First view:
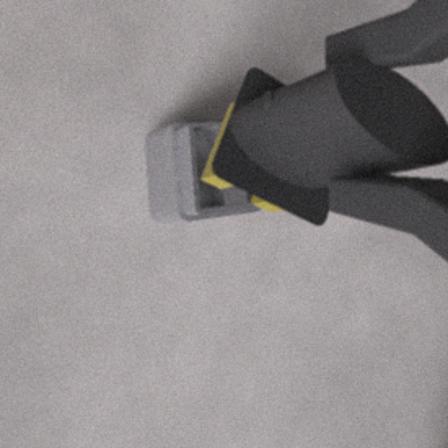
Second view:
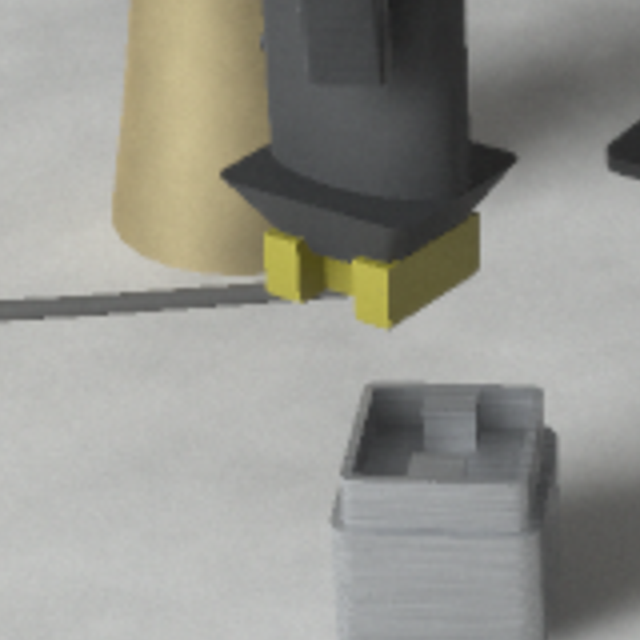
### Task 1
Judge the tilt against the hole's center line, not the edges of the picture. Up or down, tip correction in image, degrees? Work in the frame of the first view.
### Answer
Up 3.0°

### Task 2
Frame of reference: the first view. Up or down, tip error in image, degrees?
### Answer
Down 3.0°

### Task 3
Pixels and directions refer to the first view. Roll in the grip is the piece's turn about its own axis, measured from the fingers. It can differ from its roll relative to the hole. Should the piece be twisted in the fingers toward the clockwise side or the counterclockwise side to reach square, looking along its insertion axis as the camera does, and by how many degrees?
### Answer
the counterclockwise side, 29.1 degrees

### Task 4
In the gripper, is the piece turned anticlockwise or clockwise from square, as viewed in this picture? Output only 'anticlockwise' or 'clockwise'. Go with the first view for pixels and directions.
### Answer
clockwise

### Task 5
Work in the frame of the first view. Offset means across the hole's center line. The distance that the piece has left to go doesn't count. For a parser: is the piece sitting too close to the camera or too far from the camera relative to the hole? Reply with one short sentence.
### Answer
It is too close to the camera.

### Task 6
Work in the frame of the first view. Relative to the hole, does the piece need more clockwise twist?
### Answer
No.

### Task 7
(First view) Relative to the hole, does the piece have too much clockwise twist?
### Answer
Yes.
